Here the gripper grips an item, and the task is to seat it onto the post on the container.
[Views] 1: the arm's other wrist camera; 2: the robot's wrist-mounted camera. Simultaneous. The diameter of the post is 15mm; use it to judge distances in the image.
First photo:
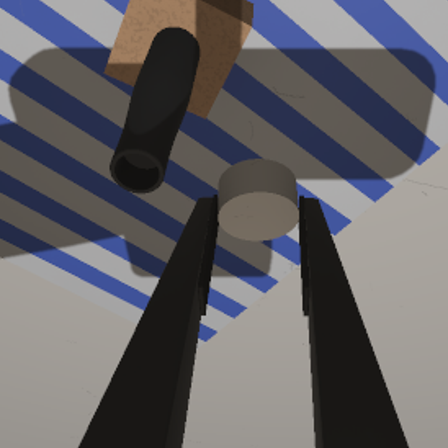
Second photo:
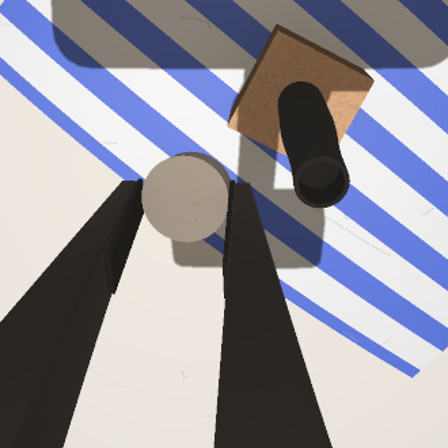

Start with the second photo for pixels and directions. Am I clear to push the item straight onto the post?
Not yet. Tilt the item's back end 3° to the right and 14° away from the viewer, pivoting on its leading end. Shift the item 33.3 mm to the right and 0.7 mm toward the viewer. Then push it straight on.
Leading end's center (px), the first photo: [257, 184]
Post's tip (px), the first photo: [136, 172]
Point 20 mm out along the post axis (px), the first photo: [122, 218]
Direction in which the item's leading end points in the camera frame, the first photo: [-0.05, -0.81, 0.59]
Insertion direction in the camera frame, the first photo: [0.00, -0.64, 0.77]
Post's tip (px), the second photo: [321, 183]
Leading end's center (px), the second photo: [192, 192]
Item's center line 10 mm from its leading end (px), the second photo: [185, 198]
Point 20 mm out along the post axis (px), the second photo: [330, 215]
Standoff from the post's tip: 5.9 mm
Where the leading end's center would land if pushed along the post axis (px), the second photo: [195, 183]
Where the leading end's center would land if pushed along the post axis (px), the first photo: [257, 172]
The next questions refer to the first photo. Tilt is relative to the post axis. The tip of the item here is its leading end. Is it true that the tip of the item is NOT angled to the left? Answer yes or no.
no
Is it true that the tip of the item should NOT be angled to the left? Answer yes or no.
yes
